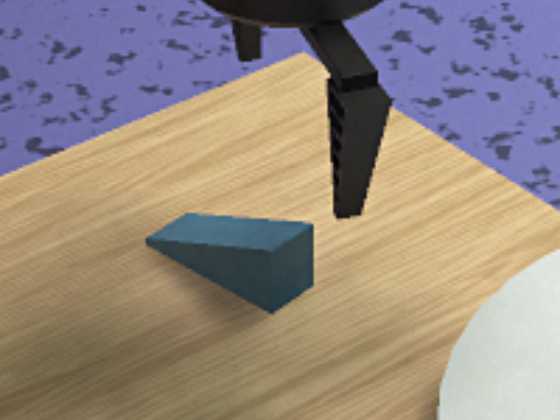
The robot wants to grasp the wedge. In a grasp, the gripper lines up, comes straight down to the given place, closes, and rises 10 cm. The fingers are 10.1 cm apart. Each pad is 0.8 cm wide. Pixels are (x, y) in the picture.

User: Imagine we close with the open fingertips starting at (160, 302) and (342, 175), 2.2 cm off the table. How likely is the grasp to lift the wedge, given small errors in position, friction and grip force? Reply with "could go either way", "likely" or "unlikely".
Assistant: could go either way
